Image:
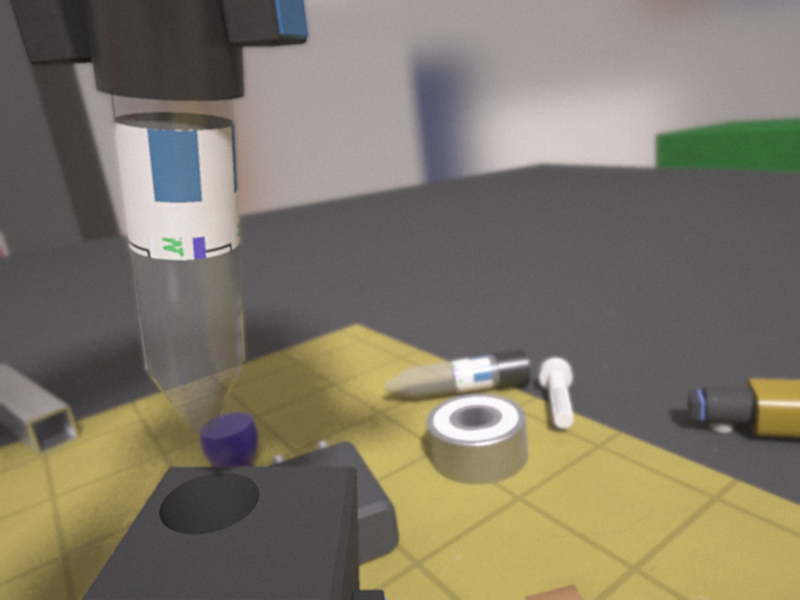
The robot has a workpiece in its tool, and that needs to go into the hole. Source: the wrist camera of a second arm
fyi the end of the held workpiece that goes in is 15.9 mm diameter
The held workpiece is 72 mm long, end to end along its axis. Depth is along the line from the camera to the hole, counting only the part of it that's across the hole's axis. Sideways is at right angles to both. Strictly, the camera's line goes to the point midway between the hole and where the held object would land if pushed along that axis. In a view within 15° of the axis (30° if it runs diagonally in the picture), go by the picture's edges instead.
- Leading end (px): [202, 427]
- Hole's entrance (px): [210, 501]
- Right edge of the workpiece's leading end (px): [213, 425]
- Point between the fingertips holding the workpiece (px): [180, 53]
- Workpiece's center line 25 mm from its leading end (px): [191, 302]
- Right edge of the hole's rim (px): [258, 490]
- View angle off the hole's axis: 55 deg
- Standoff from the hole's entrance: 16.4 mm
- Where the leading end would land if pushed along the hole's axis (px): [211, 504]
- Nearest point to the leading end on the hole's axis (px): [201, 425]
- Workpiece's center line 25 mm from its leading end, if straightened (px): [186, 295]
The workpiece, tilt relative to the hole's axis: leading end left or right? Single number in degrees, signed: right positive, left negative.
-2
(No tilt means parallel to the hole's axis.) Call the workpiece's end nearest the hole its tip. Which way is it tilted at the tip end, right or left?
left
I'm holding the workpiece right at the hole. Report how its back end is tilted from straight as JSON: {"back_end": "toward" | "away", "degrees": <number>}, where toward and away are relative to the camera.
{"back_end": "toward", "degrees": 8}
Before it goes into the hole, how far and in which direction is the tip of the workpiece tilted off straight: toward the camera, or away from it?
8° away from the camera
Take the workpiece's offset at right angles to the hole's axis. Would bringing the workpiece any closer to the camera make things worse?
Yes
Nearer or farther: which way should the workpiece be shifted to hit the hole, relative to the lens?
Farther
